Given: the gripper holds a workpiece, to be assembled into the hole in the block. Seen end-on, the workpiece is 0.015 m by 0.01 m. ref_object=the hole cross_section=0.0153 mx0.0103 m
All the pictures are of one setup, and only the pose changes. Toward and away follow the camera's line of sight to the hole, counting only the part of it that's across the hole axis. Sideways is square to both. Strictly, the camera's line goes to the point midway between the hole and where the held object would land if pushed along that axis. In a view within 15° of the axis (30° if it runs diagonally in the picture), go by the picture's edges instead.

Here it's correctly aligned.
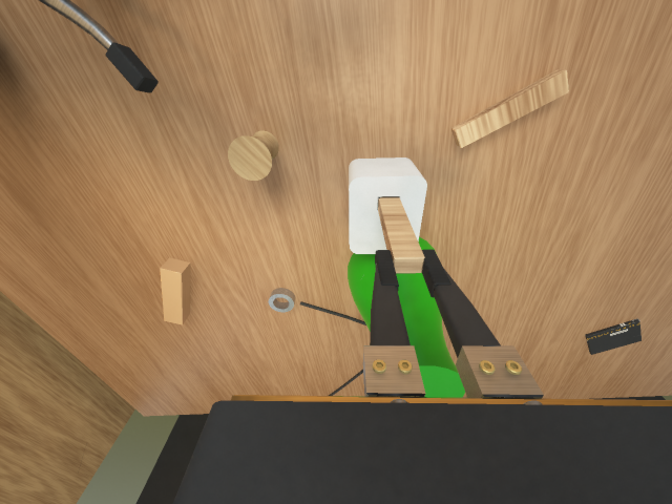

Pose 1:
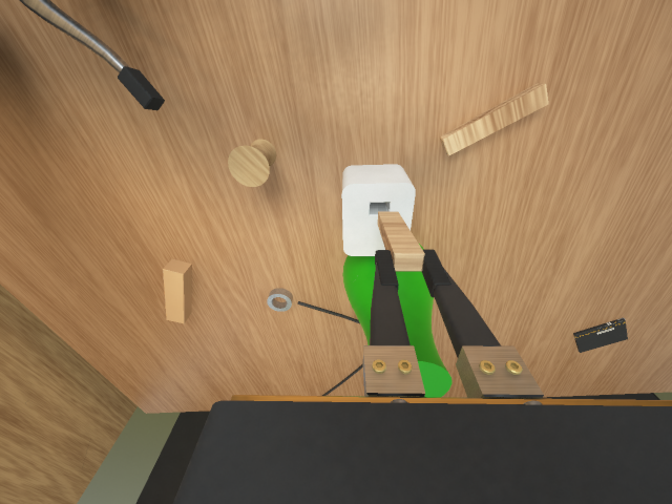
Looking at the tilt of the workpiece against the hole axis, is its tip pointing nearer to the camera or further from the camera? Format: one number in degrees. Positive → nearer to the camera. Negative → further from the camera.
-9
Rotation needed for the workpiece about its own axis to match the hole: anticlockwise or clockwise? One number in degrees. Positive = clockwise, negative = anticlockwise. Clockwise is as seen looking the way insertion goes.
-1
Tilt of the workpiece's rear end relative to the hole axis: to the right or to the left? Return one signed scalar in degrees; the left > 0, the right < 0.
-3
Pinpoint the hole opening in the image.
[379, 208]
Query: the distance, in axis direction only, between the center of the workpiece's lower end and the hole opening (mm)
9.4 mm

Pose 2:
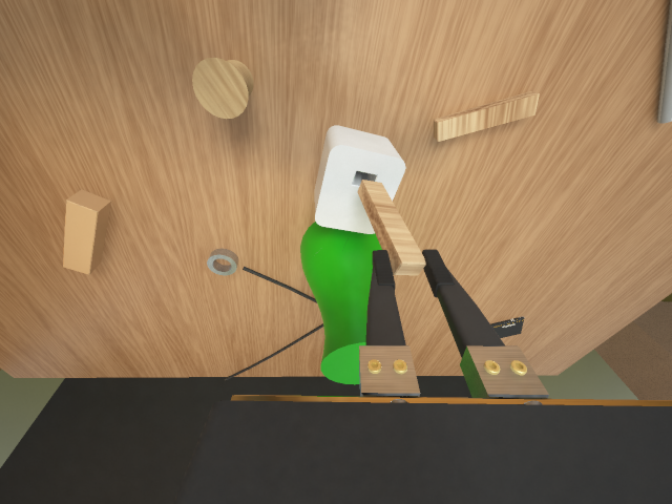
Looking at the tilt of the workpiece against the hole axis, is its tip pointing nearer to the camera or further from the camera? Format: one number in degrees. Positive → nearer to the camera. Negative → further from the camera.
10
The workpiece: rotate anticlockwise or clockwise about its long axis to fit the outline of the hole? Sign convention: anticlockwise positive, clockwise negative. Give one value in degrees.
1
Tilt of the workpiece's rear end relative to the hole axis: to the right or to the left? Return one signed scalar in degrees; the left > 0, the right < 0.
-4
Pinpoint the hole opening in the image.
[364, 180]
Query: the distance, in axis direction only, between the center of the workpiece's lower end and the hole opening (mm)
8.5 mm

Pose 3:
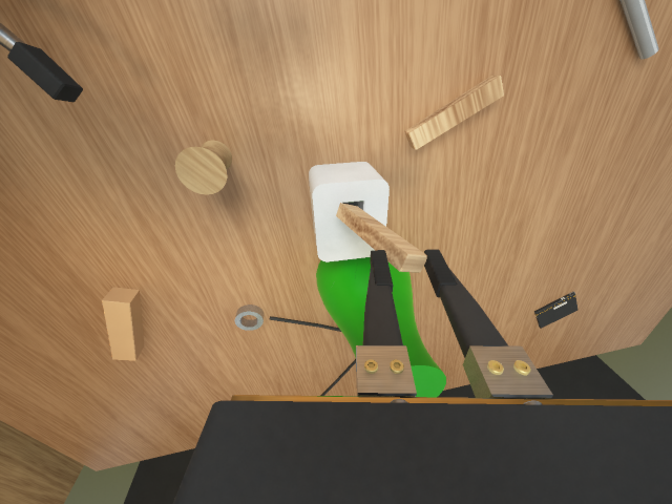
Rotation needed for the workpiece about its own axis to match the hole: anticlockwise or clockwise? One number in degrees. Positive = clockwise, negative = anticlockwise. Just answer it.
-23
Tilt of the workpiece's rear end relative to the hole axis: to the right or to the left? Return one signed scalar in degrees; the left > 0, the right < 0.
-16
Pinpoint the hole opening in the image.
[353, 208]
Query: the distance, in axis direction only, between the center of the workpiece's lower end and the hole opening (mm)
2.5 mm

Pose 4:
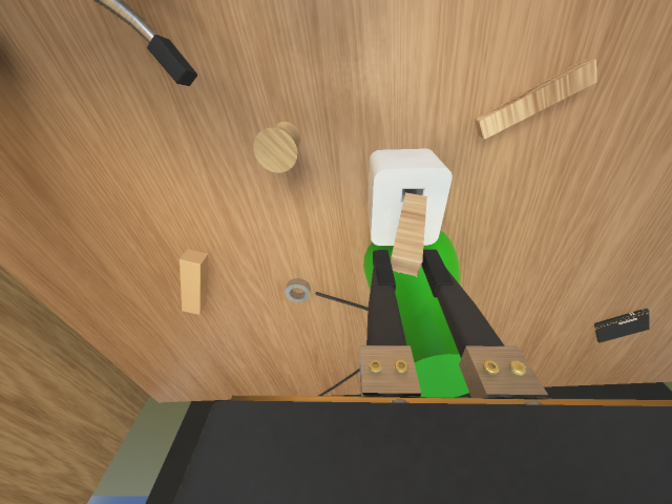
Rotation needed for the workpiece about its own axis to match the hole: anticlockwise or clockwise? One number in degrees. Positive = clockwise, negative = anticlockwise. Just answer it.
-5
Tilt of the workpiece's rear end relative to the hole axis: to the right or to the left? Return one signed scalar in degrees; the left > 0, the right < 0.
14
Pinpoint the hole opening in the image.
[412, 195]
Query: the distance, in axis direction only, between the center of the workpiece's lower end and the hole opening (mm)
7.7 mm
